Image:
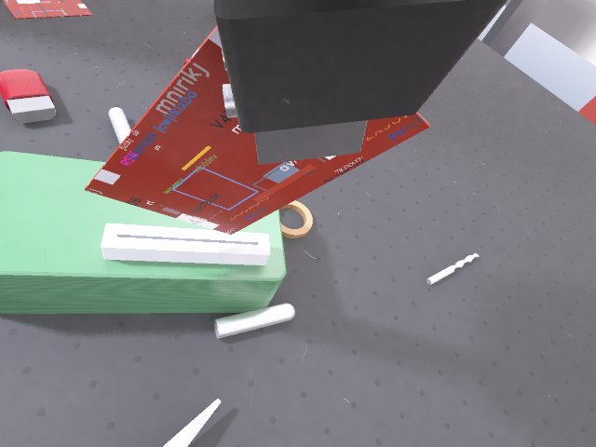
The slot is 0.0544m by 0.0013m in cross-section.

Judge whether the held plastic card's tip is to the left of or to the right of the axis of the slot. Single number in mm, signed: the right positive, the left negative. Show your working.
Lower end at (167, 214), slot at (192, 239)
Gap along the axis ≈ 16.8 mm
Pushed straight in, it lands at (167, 240)
Its miss has a component of 24.9 px to the left
Scale that way ≈ 2.65 px/mm
Offset = 24.9 / 2.65 = 9.4 mm
Answer: -9.4

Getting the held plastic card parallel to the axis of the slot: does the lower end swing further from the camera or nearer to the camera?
Nearer

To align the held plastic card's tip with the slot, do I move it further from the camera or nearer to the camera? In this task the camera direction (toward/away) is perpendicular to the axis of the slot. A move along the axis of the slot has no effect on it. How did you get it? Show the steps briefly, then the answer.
Lower end at (167, 214), slot at (192, 239)
Gap along the axis ≈ 16.8 mm
Pushed straight in, it lands at (167, 240)
Its miss has a component of 1.7 px nearer to the camera
Scale that way ≈ 2.13 px/mm
Offset = 1.7 / 2.13 = 0.8 mm
Answer: Further

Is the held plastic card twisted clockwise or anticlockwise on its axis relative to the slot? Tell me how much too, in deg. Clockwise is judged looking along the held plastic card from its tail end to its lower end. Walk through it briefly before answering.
Across its lower end, its midline runs from (89, 190) to (228, 233)
Matched to the slot, that would run from (89, 189) to (228, 234)
So it's rolled about 1° anticlockwise
Answer: 1° anticlockwise

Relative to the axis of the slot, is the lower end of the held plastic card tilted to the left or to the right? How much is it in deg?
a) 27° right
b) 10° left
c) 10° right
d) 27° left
d

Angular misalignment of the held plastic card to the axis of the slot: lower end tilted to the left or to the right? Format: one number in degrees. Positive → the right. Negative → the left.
-27
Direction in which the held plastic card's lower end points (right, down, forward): [-0.70, 0.35, 0.62]
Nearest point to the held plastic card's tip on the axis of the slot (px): (195, 215)
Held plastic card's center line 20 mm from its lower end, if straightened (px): (168, 177)
